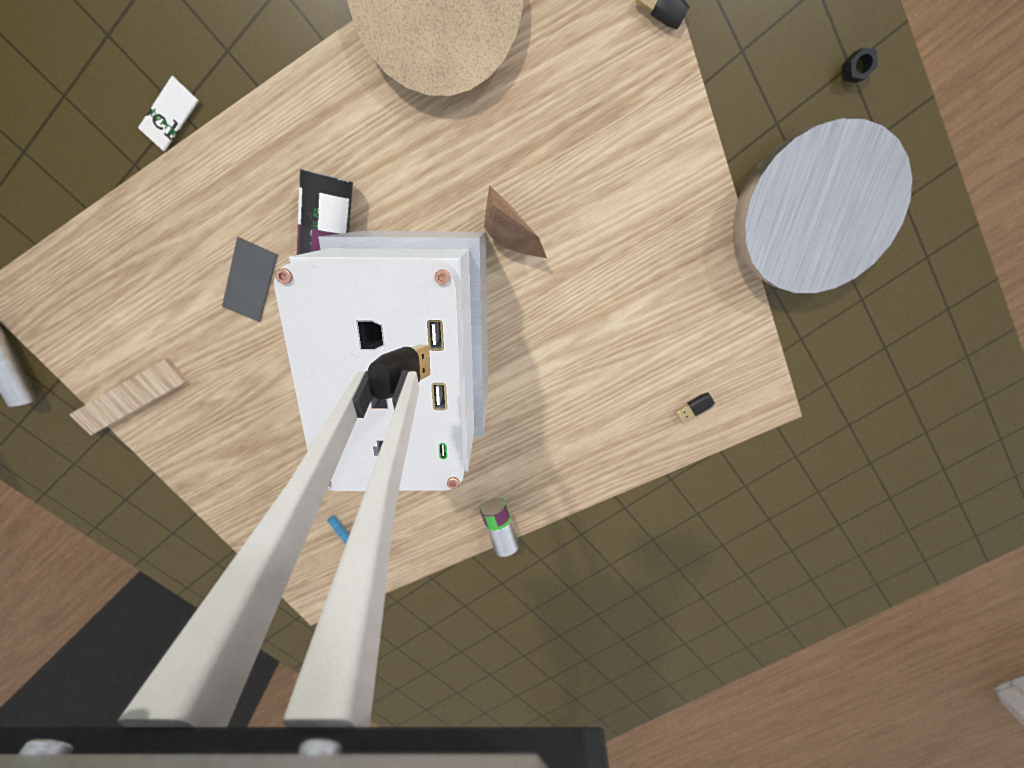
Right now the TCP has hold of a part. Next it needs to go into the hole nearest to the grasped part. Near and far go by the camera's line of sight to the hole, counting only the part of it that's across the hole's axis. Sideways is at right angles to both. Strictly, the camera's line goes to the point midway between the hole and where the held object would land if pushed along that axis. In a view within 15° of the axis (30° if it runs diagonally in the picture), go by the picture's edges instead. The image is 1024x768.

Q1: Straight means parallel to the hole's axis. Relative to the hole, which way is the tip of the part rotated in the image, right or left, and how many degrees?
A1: Right, 17.4 degrees
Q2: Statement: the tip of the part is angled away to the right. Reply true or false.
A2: true
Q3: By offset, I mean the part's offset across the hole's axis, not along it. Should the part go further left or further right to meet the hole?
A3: left
